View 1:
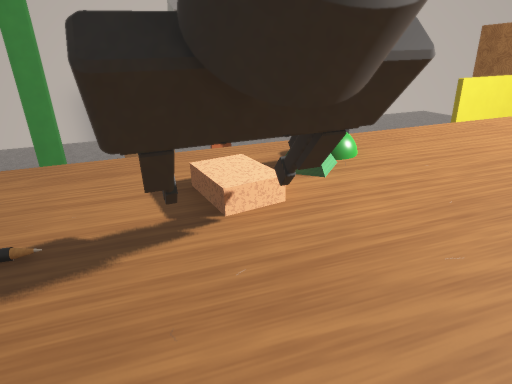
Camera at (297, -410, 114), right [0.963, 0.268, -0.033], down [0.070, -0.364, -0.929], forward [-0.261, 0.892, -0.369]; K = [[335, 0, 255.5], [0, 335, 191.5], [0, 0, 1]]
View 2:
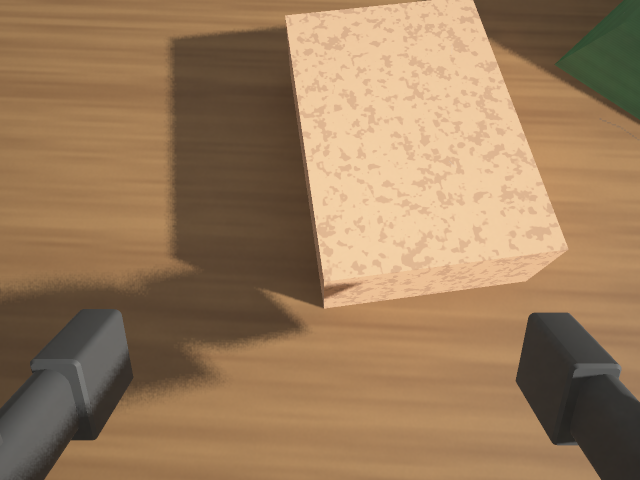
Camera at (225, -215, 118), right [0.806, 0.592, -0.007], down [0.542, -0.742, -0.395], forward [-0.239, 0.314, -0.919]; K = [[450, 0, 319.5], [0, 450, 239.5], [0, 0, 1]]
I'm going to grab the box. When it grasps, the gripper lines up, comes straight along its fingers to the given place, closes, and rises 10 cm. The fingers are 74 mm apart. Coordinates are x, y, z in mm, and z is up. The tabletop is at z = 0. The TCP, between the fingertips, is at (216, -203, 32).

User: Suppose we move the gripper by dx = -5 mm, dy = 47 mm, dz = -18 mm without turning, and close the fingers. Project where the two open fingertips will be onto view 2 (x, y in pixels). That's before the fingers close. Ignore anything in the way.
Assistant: (271, 198) and (555, 200)

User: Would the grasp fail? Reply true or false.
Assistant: false

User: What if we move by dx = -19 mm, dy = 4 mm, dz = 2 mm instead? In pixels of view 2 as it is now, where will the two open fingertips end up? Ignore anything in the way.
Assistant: (71, 270) and (447, 272)
